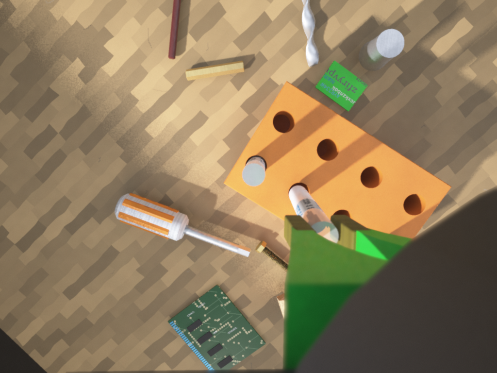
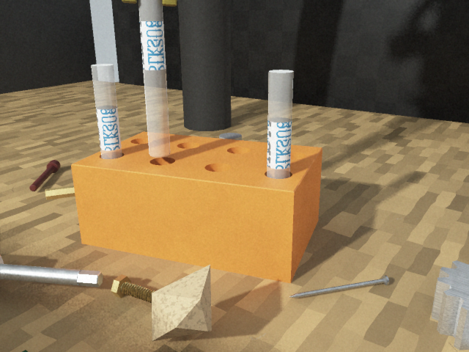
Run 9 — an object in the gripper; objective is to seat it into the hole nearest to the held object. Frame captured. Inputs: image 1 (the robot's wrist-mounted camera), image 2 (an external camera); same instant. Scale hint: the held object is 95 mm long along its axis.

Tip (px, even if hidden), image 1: [297, 194]
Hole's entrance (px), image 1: [299, 193]
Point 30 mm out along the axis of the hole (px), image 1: [304, 201]
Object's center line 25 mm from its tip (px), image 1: [302, 201]
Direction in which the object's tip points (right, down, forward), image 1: [0.04, -0.15, 0.99]
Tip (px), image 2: [159, 154]
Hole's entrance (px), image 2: [162, 161]
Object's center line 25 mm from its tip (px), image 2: [157, 111]
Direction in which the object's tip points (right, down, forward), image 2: [0.00, 0.94, 0.34]
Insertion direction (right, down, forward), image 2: [0.01, 0.94, 0.34]
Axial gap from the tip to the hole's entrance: 3.9 mm
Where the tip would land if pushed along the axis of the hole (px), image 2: [160, 161]
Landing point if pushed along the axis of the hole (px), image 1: [297, 193]
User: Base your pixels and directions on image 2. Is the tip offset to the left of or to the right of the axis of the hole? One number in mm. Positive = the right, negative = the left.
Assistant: -1.2
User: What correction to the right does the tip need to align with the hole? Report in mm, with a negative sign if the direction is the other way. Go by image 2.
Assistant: 1.2
